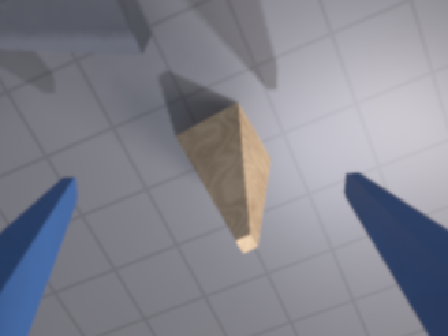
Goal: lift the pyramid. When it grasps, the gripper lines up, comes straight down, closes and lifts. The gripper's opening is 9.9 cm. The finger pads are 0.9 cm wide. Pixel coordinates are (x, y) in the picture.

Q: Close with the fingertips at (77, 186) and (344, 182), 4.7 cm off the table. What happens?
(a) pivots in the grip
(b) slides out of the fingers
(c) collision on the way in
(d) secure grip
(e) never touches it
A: b
